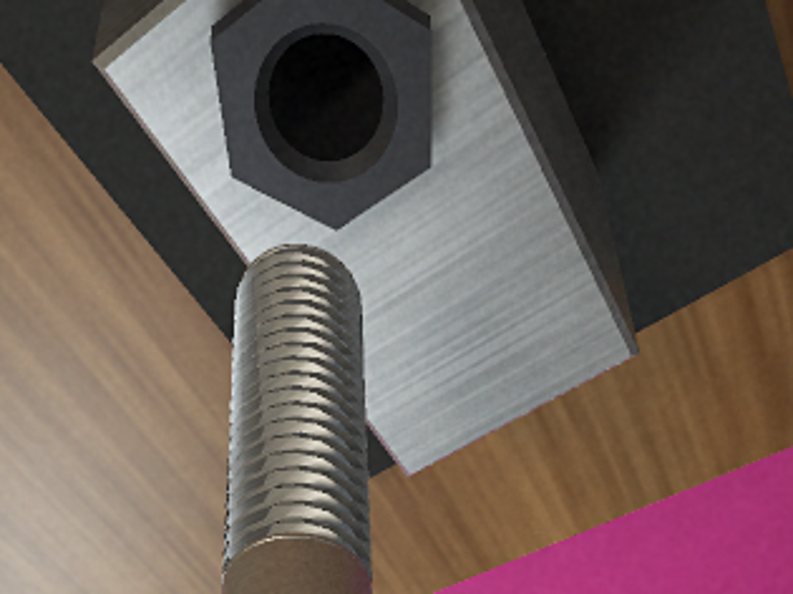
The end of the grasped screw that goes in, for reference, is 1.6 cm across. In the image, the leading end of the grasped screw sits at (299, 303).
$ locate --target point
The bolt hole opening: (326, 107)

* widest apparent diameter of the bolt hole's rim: 129 px
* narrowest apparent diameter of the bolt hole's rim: 114 px
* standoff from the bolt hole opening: 43 mm
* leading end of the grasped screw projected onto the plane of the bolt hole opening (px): (300, 125)
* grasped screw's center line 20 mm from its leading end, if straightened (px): (298, 406)
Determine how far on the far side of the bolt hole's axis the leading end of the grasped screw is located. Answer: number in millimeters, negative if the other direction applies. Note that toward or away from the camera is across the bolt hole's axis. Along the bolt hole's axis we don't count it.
2
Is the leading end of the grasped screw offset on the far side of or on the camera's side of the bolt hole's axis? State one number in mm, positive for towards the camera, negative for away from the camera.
-2
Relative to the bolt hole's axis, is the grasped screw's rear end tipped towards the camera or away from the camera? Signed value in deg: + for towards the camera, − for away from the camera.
0
